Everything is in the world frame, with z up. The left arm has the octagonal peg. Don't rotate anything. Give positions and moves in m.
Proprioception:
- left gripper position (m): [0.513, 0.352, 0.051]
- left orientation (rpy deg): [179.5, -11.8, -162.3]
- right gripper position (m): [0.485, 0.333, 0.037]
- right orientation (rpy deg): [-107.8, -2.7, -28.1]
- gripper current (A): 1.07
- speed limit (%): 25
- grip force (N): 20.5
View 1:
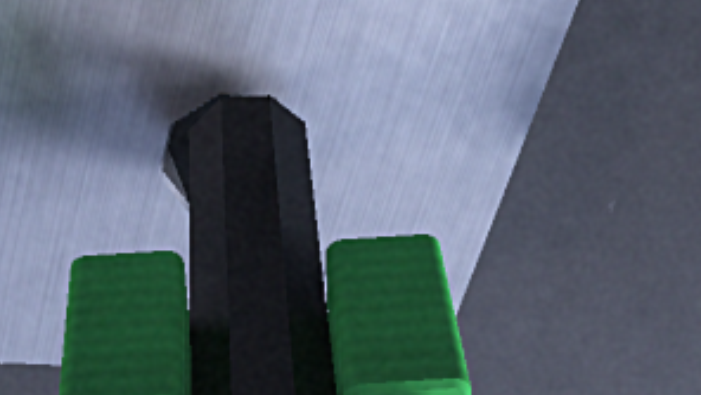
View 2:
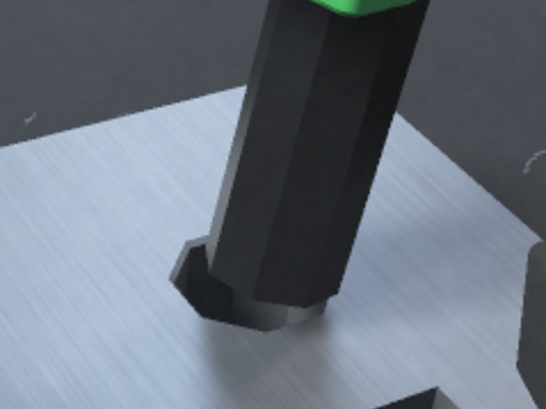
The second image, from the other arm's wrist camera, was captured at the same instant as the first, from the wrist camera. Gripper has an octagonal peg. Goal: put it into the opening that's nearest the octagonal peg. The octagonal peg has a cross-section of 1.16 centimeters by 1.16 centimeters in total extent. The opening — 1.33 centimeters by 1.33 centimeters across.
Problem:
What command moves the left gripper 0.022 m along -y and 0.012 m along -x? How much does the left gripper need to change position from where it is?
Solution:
[-0.012, -0.022, 0.000]
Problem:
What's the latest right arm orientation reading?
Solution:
[-107.8, -2.7, -28.1]
